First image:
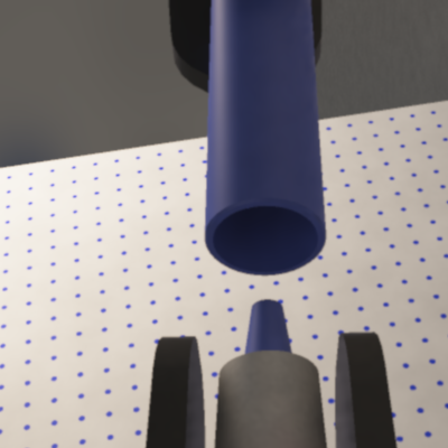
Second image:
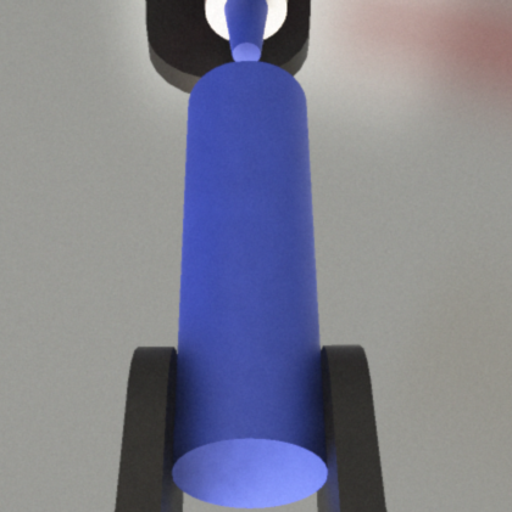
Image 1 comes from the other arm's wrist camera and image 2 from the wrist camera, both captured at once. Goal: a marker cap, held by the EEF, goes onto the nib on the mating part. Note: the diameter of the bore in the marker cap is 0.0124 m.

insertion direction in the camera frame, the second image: [0.01, -0.83, 0.55]
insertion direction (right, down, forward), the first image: [0.01, 0.83, -0.55]
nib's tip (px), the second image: [246, 54]
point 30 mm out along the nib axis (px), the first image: [262, 119]
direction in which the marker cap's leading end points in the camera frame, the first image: [0.00, 0.83, -0.55]

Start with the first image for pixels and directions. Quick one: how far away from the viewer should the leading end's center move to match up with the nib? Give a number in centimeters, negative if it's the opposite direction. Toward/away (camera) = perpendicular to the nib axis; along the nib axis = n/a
0.0
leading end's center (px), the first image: [265, 240]
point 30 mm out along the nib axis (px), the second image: [248, 234]
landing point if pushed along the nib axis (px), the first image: [267, 308]
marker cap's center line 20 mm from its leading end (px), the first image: [263, 121]
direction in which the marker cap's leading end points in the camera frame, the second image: [0.01, -0.83, 0.56]

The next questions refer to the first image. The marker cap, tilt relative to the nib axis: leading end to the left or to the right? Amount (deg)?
0°
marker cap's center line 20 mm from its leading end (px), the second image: [248, 231]
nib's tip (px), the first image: [267, 308]
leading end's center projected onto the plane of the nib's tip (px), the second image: [246, 54]
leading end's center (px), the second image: [247, 106]

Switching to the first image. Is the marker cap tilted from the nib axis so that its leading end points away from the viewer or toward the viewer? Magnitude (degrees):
0°
